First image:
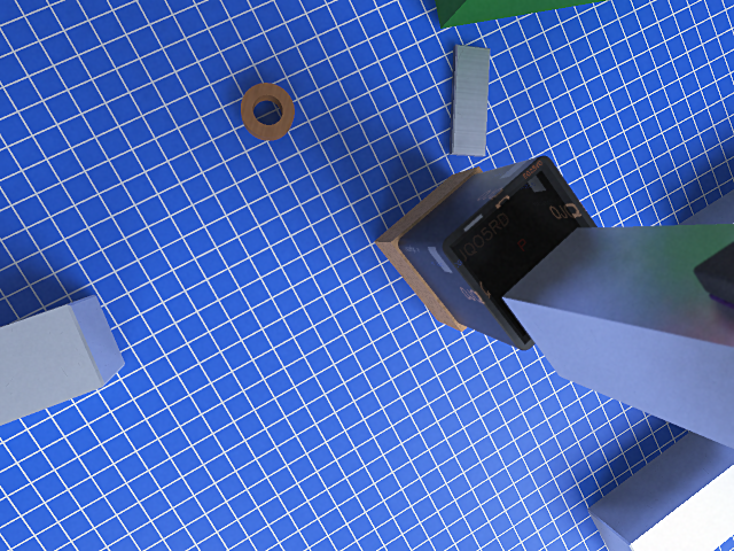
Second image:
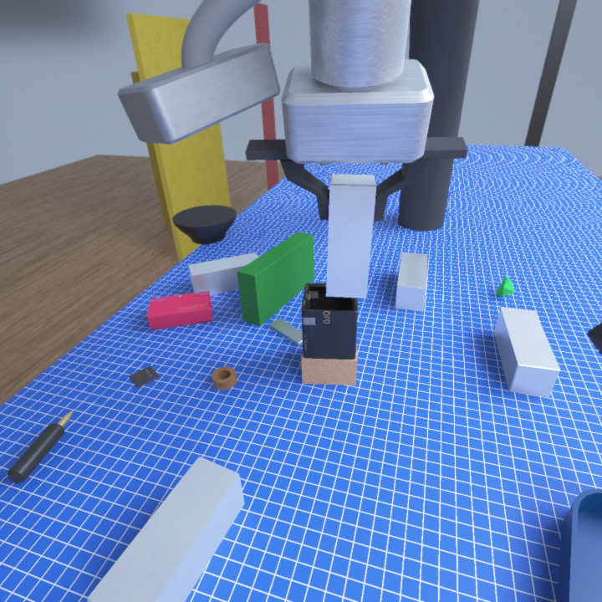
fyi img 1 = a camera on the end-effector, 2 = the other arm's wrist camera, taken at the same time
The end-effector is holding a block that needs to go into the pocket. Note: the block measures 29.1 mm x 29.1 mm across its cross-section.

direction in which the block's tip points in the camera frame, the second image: [0.00, 0.87, 0.49]
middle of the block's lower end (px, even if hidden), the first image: (566,302)
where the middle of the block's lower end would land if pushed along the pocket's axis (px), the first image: (545,297)

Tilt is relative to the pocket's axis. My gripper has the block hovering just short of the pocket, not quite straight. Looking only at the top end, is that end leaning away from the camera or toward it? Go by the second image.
Away from the camera.

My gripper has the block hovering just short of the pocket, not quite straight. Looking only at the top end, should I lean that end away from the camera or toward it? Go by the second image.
Toward the camera.

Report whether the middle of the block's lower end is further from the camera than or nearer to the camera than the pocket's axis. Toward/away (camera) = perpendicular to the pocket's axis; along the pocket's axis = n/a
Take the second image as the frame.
nearer
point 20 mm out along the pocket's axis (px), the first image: (576,257)
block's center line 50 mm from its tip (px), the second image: (350,225)
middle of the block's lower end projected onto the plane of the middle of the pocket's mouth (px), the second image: (345,300)
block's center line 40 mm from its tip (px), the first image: (693,326)
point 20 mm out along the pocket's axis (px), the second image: (330,274)

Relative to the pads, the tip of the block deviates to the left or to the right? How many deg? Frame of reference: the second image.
left, 2°

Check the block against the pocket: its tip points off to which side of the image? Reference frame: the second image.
Left

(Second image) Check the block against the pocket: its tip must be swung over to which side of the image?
Right
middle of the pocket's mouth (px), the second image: (330,296)
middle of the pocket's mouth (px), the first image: (534,254)
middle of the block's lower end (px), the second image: (346,288)
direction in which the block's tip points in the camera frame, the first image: [-0.26, -0.07, 0.96]
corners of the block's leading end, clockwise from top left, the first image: (504,297), (574,232), (624,307), (558,371)

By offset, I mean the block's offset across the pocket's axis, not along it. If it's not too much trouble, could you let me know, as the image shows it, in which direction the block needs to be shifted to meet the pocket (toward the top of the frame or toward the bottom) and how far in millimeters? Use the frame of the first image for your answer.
Toward the top of the frame, 12.2 mm

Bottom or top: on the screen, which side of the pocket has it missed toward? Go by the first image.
bottom
